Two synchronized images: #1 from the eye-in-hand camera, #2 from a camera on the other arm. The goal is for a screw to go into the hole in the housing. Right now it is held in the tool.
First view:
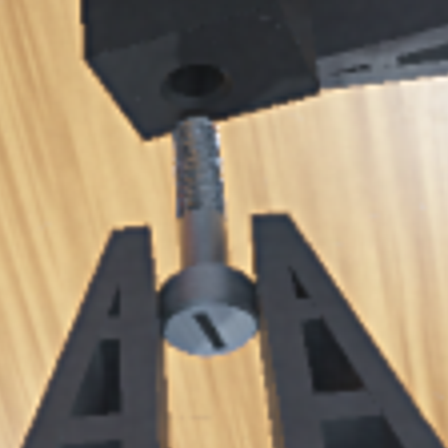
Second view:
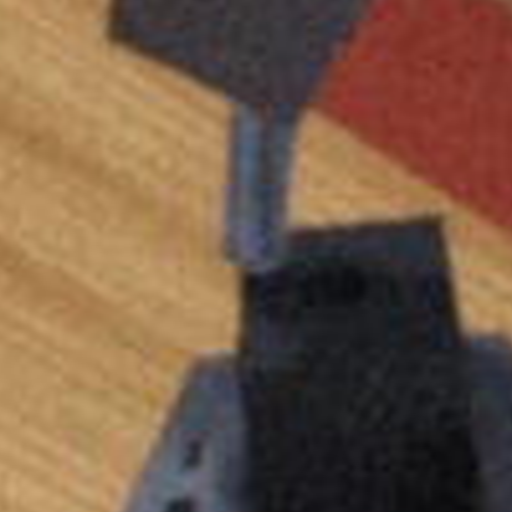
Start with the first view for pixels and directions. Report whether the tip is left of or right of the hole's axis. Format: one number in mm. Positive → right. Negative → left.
-0.6
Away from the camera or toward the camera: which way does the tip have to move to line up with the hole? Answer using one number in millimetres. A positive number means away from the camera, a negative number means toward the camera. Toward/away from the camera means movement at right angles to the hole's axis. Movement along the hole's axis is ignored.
-7.4
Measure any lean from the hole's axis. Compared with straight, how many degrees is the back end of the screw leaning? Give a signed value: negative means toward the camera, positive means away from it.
-10°
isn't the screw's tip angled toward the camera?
no
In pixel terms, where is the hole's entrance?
[196, 86]
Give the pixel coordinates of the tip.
[195, 133]
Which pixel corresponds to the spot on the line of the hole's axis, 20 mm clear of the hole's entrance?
[209, 233]
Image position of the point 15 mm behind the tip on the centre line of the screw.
[202, 227]
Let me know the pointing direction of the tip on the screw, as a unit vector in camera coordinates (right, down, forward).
[-0.05, -0.83, 0.56]
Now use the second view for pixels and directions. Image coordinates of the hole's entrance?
[332, 279]
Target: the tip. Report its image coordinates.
[251, 254]
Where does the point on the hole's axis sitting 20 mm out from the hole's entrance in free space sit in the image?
[314, 63]
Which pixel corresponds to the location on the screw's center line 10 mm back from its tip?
[259, 153]
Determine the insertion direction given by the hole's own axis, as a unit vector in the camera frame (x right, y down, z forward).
[0.08, 0.78, 0.62]
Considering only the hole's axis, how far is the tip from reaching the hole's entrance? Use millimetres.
1.6 mm
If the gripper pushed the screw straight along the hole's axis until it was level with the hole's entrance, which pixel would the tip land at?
[253, 270]
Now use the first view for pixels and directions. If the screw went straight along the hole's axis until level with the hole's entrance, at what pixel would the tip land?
[194, 122]
